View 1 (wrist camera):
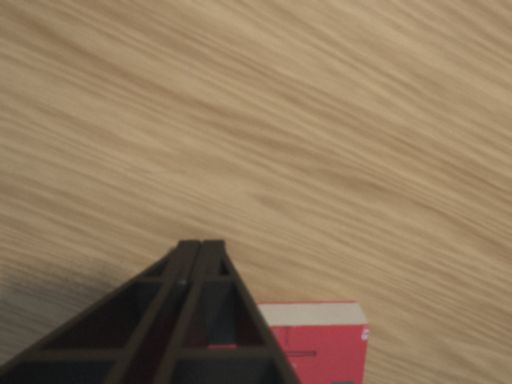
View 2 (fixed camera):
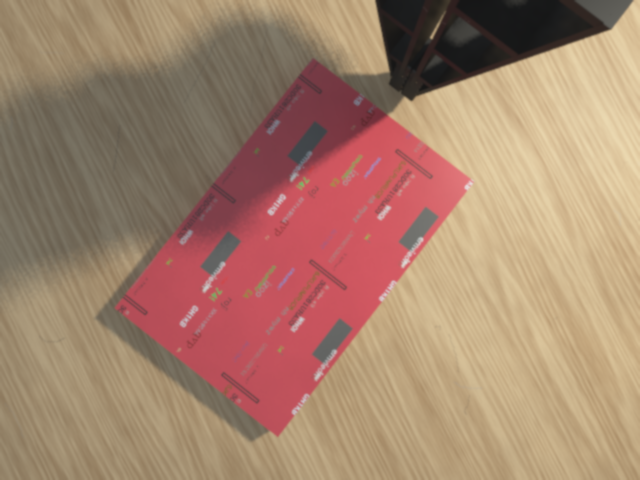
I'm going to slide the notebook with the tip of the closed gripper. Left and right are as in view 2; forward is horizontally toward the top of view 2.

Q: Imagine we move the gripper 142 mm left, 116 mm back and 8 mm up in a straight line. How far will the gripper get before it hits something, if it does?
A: About 15 mm
